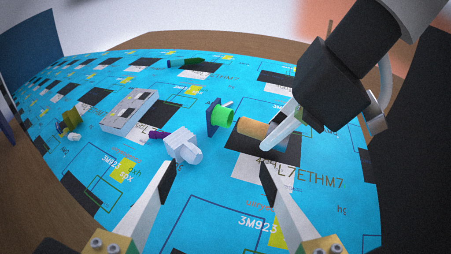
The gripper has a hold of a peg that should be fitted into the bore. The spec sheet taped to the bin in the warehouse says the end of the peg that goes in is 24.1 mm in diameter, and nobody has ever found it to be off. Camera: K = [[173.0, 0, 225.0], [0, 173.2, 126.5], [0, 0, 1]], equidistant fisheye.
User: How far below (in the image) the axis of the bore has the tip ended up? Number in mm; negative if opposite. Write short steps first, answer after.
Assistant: Tip at [239, 124], bore at [230, 118]
Gap along the axis ≈ 14.2 mm
Pushed straight in, it lands at [230, 121]
Its miss has a component of 2.3 px down in the image
Scale that way ≈ 0.71 px/mm
Offset = 2.3 / 0.71 = 3.2 mm
So: 3.2

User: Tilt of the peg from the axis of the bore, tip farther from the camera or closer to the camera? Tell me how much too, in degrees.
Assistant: Farther, 2°
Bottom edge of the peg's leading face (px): [237, 130]
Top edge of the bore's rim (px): [232, 110]
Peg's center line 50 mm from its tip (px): [273, 135]
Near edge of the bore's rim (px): [227, 118]
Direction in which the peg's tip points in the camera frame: [-0.89, -0.31, 0.33]
